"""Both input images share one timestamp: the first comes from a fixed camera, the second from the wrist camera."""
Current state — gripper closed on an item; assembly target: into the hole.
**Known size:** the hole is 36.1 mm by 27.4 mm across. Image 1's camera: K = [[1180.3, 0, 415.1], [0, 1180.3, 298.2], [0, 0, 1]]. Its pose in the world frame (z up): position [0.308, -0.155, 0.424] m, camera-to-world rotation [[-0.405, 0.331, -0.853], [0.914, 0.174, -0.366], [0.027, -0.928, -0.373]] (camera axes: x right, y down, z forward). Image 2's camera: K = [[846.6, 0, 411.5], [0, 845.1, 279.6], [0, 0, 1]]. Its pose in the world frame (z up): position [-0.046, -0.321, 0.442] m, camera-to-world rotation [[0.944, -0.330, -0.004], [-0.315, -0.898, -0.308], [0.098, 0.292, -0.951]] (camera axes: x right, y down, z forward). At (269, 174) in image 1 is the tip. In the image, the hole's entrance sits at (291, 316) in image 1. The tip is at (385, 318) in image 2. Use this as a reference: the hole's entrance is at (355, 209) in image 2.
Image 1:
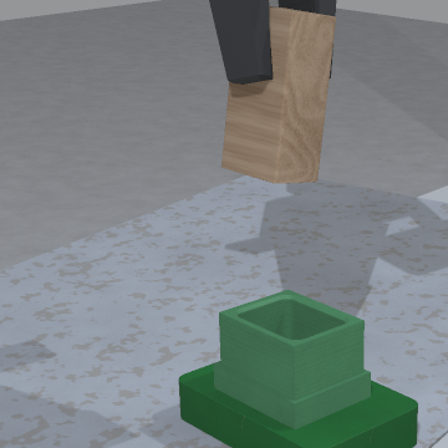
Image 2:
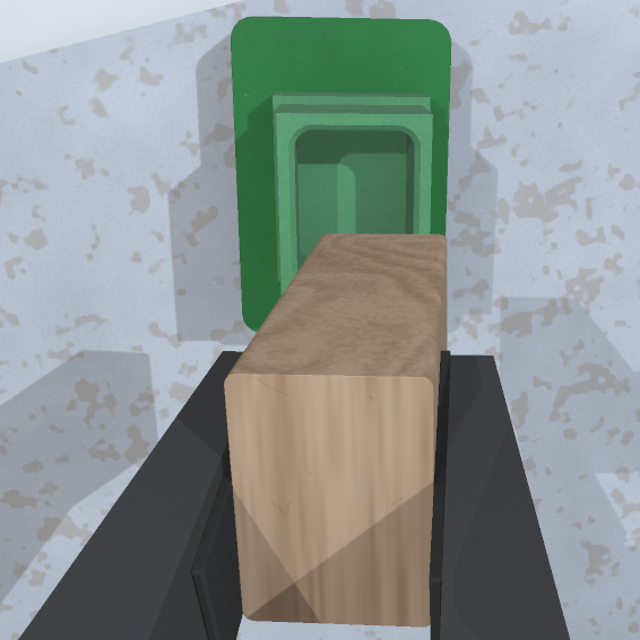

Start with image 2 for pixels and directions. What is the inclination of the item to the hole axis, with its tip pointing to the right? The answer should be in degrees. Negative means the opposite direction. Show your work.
Tip at (385, 318)
50 mm back along its center line: (344, 463)
If it were straight, that would be at (413, 462)
The difference has a component of 69.1 px to the left
At about 8.58 px/mm, that's 69.1 / 8.58 = 8.1 mm
Its rear end leans asin(8.1 / 50) = 9° that way, so its tip points to the right
Answer: 9
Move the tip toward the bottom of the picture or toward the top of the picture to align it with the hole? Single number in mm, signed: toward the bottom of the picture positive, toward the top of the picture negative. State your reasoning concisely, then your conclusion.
Tip at (385, 318), hole at (355, 209)
Gap along the axis ≈ 55.0 mm
Pushed straight in, it lands at (369, 240)
Its miss has a component of 31.2 px toward the bottom of the picture
Scale that way ≈ 4.18 px/mm
Offset = 31.2 / 4.18 = 7.5 mm
Answer: -7.5
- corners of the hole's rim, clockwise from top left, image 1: (233, 312), (287, 294), (350, 320), (295, 340)
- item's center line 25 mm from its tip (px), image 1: (276, 106)
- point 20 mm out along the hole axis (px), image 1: (290, 267)
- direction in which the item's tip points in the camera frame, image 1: [-0.13, 0.96, 0.25]
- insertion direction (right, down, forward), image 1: [-0.03, 0.93, 0.37]
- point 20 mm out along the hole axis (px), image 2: (358, 229)
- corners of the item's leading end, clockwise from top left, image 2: (319, 233), (447, 234), (446, 399), (326, 397)
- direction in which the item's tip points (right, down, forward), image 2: [0.06, -0.30, 0.95]
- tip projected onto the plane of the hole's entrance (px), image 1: (272, 313)
